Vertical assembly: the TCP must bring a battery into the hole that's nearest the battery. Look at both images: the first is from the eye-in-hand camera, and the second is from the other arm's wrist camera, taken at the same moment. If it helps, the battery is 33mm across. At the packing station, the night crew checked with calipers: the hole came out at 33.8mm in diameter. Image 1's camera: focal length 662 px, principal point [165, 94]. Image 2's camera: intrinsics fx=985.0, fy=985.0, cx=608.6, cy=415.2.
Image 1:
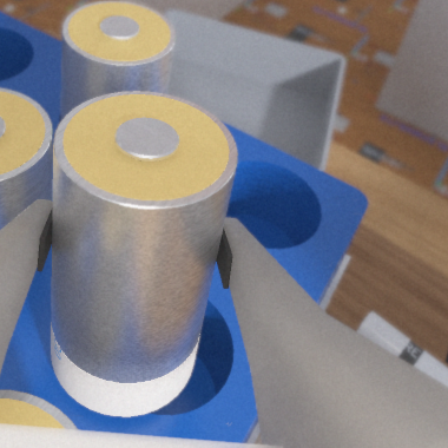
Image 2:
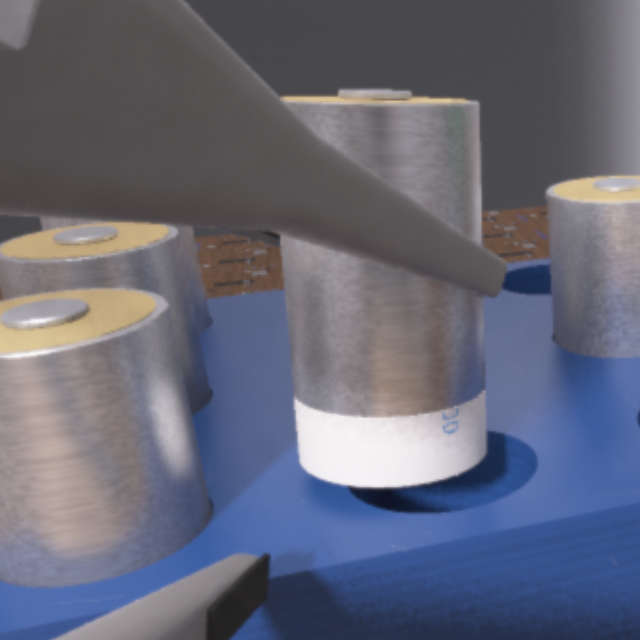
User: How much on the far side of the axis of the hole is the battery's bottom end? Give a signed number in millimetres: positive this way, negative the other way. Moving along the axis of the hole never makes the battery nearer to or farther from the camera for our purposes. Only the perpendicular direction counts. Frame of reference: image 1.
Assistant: -4.0
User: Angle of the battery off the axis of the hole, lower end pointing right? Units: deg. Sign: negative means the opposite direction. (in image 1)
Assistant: 1.2
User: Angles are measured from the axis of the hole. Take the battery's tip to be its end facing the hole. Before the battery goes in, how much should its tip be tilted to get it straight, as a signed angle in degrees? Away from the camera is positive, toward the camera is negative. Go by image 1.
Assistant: +5.0°
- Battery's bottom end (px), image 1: [123, 348]
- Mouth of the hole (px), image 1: [163, 343]
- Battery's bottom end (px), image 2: [395, 452]
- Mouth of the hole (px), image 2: [443, 467]
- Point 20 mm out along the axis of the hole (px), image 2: [432, 362]
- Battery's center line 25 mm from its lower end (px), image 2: [387, 317]
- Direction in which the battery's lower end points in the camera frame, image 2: [-0.02, 0.94, 0.33]
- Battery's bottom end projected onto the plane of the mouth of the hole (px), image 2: [396, 460]
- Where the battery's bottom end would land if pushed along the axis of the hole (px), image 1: [122, 351]
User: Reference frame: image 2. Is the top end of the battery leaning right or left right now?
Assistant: Right
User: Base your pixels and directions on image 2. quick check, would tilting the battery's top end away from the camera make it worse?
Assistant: yes
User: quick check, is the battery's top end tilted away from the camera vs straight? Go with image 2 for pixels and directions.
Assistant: yes
